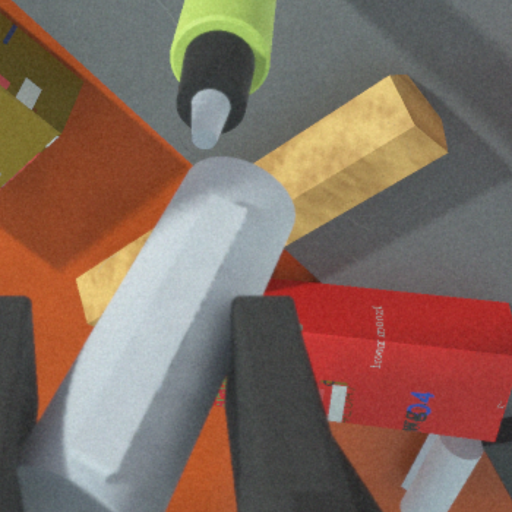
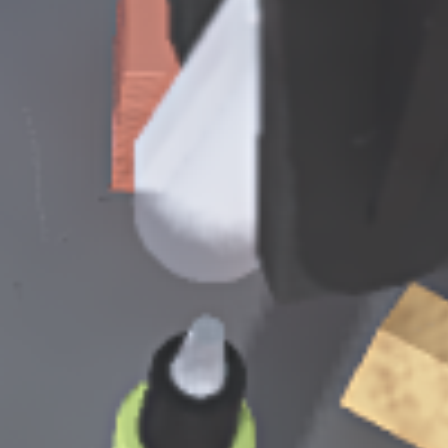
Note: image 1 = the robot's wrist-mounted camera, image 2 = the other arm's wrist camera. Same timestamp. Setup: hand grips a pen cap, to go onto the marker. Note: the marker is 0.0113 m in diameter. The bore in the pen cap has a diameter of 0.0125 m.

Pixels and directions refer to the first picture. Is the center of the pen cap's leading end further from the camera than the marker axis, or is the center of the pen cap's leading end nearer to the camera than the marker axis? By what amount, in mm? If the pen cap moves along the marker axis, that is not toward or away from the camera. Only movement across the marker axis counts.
0.7 mm nearer
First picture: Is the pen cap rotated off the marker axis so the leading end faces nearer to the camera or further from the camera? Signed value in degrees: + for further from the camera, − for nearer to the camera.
-8
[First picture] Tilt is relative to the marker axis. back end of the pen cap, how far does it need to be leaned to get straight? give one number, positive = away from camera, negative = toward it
-8°
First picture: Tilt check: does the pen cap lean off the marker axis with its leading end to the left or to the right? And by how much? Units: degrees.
15° right
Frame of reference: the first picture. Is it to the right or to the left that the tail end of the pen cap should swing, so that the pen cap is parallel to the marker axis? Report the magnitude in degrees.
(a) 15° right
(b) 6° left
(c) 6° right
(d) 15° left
a
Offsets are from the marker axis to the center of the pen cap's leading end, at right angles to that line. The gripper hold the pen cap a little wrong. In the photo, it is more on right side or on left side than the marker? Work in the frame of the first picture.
Right side
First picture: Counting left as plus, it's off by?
-5.7 mm
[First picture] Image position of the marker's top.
(204, 139)
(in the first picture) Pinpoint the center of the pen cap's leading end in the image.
(239, 200)
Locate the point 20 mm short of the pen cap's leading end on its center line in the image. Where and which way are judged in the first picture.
(175, 321)
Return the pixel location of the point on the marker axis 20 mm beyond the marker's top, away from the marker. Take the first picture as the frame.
(185, 235)
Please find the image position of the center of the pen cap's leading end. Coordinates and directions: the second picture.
(204, 213)
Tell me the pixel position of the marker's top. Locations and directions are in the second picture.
(207, 330)
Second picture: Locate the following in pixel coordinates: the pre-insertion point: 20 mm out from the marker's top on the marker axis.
(232, 217)
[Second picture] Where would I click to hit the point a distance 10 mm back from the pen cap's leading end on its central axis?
(236, 174)
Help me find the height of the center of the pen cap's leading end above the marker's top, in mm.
12.7
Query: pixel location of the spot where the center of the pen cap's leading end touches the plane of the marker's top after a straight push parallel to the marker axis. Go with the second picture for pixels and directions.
(191, 283)
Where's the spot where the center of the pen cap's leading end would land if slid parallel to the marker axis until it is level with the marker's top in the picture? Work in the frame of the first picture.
(246, 142)
